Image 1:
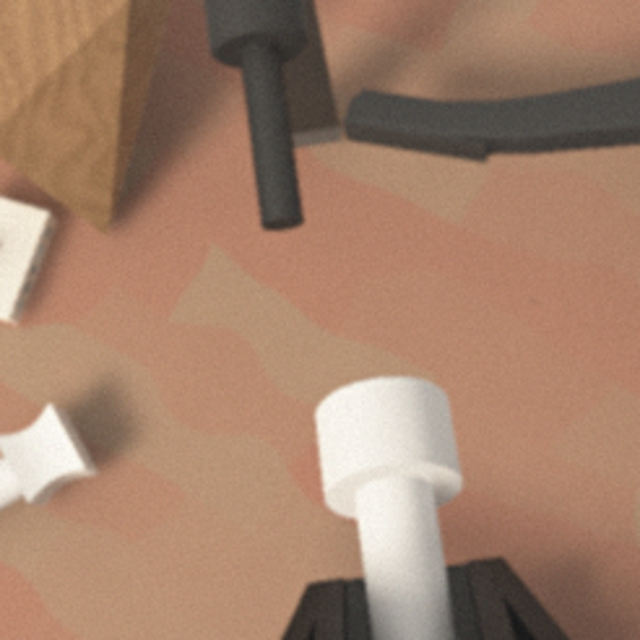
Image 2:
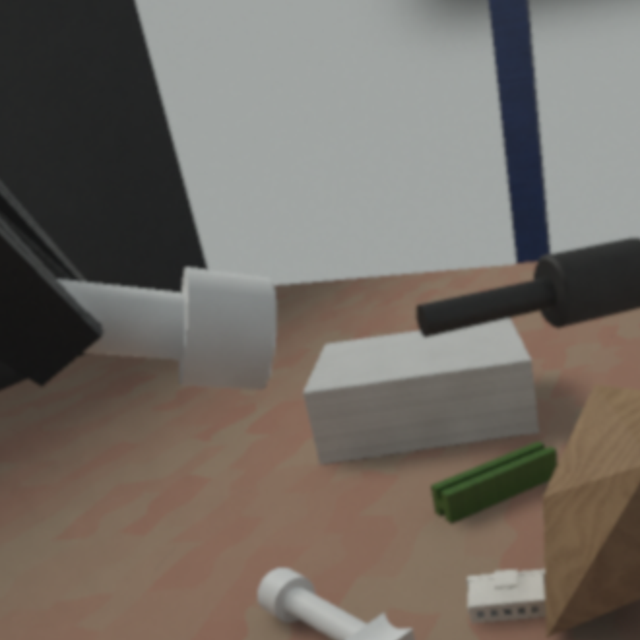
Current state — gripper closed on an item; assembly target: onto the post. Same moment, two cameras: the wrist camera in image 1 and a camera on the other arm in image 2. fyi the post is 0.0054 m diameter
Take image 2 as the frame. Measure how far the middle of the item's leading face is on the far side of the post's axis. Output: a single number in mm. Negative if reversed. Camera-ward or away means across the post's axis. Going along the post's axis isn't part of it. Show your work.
Image 2: leading end at (266, 334), post at (421, 321)
Image 1: leading end at (381, 407), post at (282, 224)
Let g be the gap along the axis, d the offset away from image 2's camera, and s the offset downward in image 2
s ≈ -2.9 mm
In image 2 it looks 20.8 mm out along the axis: 0.96 g + 0.29 d = 20.8
In image 1 it looks 8.5 mm across the axis (right is positive): -0.96 d + 0.29 s = 8.5
Solving: g = 24.6 mm, d = -9.7 mm
So: -9.7

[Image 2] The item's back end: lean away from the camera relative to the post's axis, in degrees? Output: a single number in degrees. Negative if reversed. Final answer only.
-4
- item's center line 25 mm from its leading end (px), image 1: (412, 622)
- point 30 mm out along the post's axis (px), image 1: (314, 468)
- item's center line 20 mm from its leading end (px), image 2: (98, 319)
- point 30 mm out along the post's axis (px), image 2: (230, 364)
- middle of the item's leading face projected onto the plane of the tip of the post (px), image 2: (436, 298)
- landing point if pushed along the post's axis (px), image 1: (351, 201)
